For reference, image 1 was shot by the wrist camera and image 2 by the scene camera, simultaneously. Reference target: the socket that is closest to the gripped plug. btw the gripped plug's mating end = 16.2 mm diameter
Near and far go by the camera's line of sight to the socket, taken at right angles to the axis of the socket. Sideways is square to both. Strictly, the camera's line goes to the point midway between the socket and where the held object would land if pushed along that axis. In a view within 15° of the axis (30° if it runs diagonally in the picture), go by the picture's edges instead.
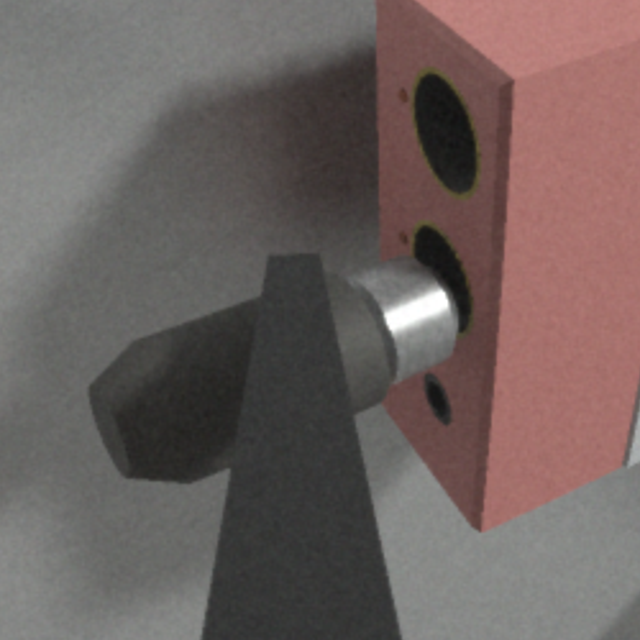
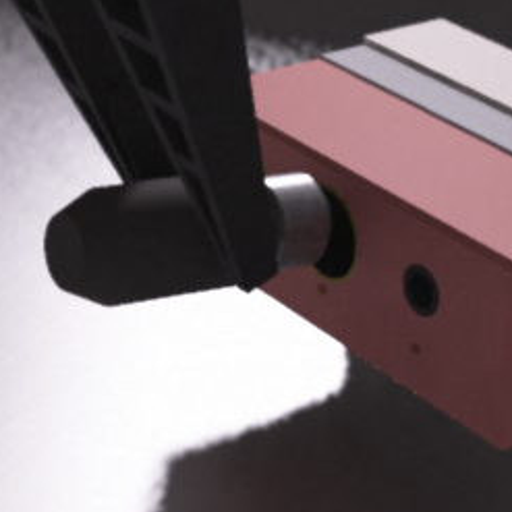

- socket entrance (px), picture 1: [441, 279]
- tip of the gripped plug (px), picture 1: [433, 303]
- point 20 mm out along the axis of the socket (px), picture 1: [313, 324]
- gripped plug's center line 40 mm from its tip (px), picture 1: [172, 408]
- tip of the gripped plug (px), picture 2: [311, 217]
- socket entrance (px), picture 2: [326, 233]
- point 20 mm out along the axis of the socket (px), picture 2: [233, 261]
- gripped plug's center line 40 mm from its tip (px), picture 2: [111, 245]
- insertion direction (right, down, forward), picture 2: [0.75, -0.21, 0.62]
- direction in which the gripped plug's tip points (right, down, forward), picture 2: [0.77, -0.09, 0.63]
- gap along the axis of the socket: 3.5 mm
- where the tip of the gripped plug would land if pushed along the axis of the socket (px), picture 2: [327, 213]
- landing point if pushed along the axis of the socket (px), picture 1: [455, 295]

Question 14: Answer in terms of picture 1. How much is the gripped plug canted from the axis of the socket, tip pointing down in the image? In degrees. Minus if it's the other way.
-3

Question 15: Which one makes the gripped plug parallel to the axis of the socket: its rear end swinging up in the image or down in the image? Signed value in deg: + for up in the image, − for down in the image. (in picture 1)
3

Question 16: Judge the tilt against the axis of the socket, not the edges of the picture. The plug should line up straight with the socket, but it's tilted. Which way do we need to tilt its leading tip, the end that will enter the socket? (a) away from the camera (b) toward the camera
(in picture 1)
b

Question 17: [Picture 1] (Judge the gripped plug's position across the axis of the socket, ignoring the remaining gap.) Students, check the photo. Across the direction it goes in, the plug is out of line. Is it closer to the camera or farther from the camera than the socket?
Closer

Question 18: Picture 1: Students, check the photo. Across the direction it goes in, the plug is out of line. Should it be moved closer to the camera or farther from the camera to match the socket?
Farther
